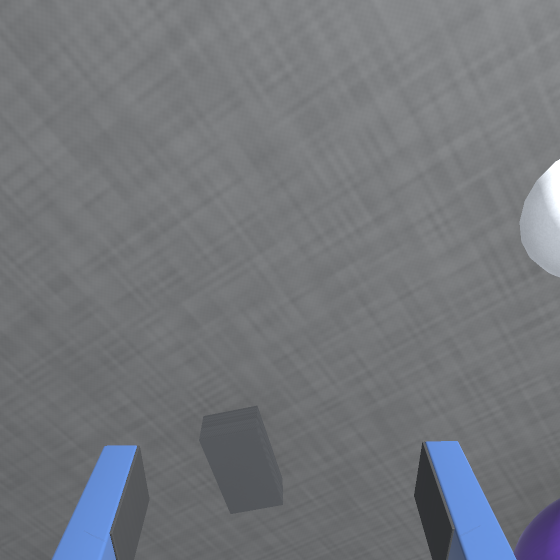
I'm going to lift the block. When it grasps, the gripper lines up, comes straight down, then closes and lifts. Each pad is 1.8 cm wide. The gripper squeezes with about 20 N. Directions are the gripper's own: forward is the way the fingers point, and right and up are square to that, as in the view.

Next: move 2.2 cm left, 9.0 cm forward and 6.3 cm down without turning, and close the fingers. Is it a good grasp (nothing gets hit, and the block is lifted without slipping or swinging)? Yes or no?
Yes

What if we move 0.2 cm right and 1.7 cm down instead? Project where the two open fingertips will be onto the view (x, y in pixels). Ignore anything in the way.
(162, 518) and (419, 515)

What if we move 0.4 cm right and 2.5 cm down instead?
(172, 539) and (422, 536)

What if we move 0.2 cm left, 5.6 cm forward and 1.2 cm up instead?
(173, 314) and (375, 311)
